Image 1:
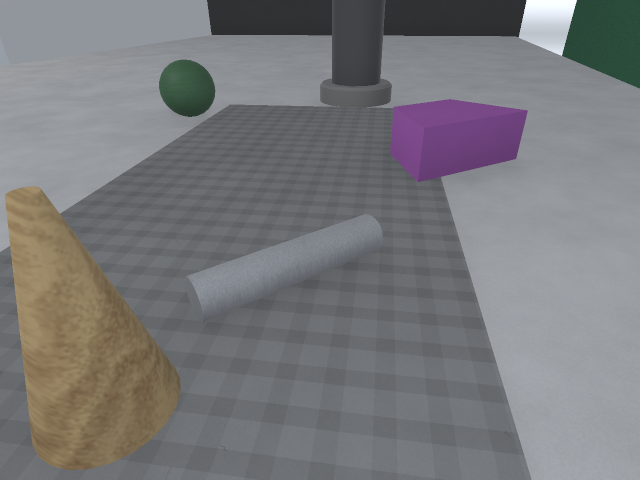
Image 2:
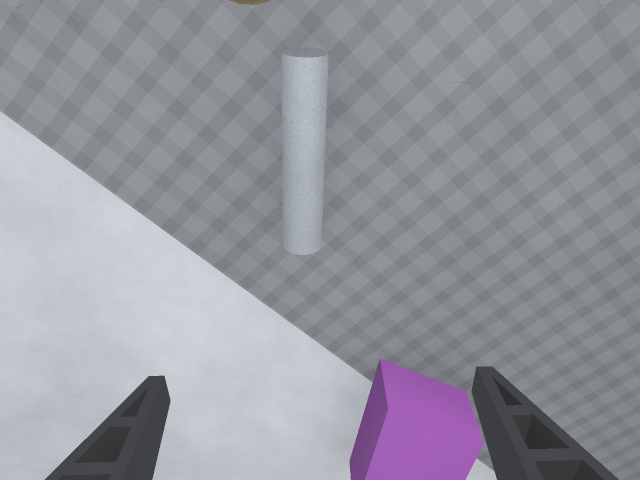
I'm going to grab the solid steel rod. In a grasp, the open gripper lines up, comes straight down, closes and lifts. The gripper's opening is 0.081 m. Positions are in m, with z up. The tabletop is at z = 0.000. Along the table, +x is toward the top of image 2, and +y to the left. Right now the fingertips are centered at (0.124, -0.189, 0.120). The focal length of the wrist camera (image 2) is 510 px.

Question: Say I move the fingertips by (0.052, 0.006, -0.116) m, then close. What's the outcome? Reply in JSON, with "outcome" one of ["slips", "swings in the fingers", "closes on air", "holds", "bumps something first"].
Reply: {"outcome": "holds"}

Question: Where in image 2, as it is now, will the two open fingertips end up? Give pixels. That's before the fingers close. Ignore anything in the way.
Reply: (199, 78) and (399, 73)

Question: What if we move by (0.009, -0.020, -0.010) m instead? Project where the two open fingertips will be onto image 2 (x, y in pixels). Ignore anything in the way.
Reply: (246, 337) and (543, 328)

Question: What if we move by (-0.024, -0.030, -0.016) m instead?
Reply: (285, 402) and (541, 395)

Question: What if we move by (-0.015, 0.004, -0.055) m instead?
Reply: (197, 302) and (415, 296)

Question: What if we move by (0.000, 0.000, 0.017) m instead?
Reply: (150, 445) and (494, 435)

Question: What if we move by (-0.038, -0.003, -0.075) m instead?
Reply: (230, 314) and (419, 309)

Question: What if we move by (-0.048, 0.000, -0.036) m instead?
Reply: (210, 403) and (426, 397)
